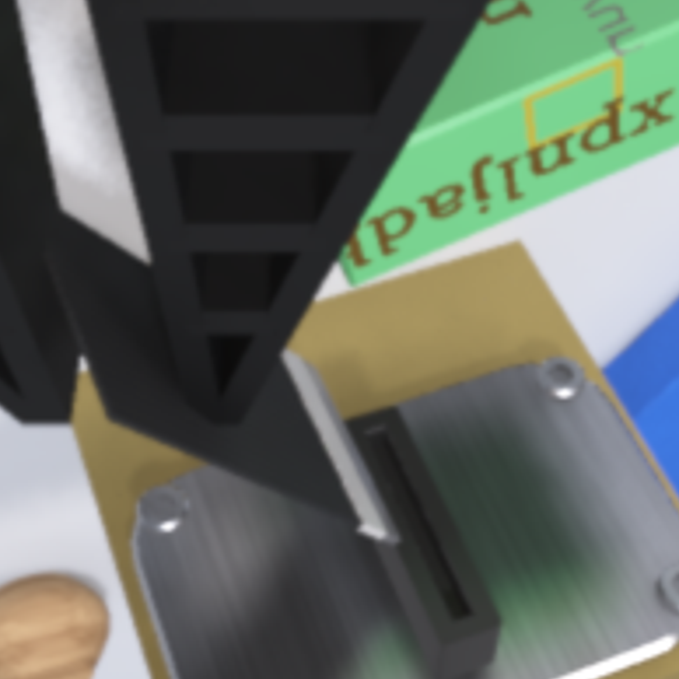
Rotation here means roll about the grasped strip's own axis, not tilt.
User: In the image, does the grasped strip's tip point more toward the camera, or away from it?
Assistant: away
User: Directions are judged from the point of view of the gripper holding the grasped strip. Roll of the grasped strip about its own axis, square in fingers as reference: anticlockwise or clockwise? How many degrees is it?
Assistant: anticlockwise, 27 deg
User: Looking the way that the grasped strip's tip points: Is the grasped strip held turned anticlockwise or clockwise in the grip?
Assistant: anticlockwise
